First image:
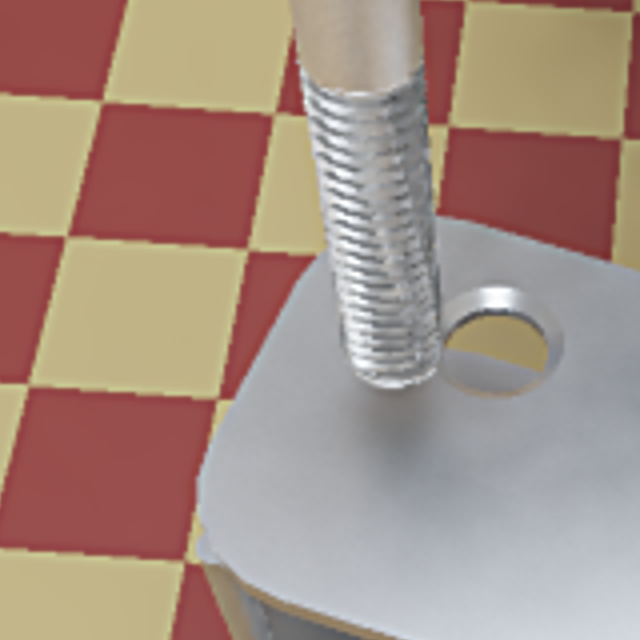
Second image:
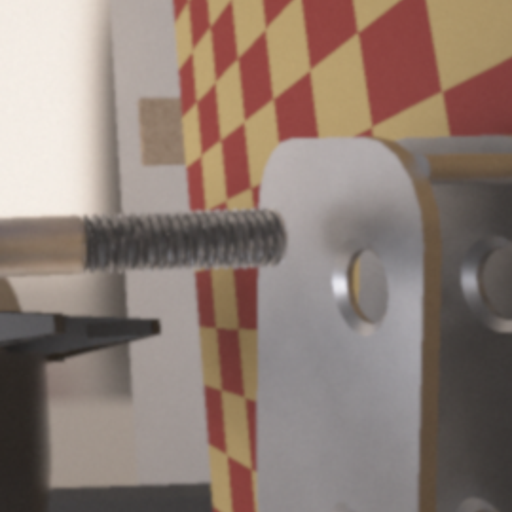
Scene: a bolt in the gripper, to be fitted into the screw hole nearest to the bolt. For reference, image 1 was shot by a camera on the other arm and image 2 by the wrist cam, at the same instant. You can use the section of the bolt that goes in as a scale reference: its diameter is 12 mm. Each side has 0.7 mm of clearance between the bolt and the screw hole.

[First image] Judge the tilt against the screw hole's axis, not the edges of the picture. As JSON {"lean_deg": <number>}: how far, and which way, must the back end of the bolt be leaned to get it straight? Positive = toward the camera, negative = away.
{"lean_deg": 2}
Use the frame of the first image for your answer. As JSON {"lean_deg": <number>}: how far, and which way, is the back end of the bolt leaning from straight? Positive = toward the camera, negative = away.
{"lean_deg": -2}
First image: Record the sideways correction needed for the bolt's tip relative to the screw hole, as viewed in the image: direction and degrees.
Right, 2°
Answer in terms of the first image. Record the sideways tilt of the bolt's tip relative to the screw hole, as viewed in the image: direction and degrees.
Left, 2°
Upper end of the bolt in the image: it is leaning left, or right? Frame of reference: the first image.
right
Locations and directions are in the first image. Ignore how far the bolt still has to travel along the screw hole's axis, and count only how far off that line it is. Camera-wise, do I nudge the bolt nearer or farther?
farther
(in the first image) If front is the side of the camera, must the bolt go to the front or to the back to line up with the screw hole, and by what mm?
To the back, 8.2 mm.
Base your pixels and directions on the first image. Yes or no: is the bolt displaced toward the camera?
Yes
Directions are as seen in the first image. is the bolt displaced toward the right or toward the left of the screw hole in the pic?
toward the left
